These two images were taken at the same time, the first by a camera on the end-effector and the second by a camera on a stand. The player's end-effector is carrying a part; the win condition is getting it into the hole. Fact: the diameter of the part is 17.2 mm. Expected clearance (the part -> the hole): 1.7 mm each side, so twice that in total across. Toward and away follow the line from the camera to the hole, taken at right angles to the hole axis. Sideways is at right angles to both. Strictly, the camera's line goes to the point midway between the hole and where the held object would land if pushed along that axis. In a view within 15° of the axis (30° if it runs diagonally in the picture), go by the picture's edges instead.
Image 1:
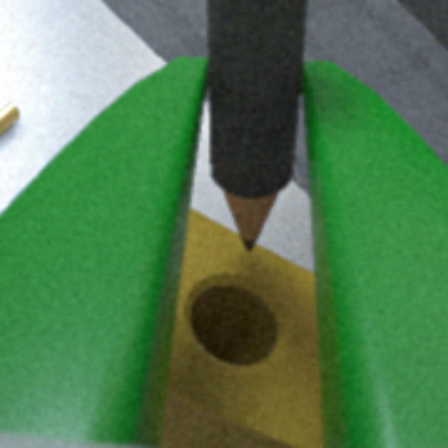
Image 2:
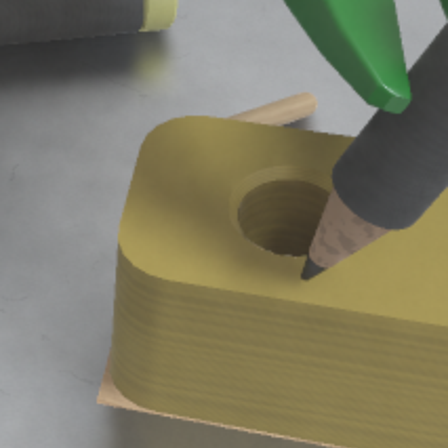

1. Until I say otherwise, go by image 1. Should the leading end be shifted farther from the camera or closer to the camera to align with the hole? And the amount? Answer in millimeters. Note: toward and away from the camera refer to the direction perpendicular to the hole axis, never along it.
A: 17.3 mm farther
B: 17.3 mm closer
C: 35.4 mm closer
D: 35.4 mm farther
B
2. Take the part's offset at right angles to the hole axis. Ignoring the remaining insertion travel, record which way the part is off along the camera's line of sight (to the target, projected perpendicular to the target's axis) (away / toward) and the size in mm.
Away, 17.3 mm
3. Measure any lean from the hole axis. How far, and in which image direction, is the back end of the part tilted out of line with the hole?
20° to the left
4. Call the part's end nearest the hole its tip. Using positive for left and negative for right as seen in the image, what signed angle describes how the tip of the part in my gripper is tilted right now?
-20°
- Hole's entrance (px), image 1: (238, 319)
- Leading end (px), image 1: (248, 249)
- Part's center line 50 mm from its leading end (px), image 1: (255, 68)
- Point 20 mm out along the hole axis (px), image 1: (278, 272)
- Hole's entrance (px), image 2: (292, 210)
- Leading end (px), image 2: (304, 277)
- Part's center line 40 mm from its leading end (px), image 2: (421, 137)
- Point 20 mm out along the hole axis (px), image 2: (305, 136)
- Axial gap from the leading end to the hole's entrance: 1.8 mm
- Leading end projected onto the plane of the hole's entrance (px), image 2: (303, 283)
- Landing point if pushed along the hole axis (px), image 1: (245, 253)
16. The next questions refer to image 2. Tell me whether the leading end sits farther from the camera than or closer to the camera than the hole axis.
Closer
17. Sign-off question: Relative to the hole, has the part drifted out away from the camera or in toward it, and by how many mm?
In toward the camera, 18.5 mm
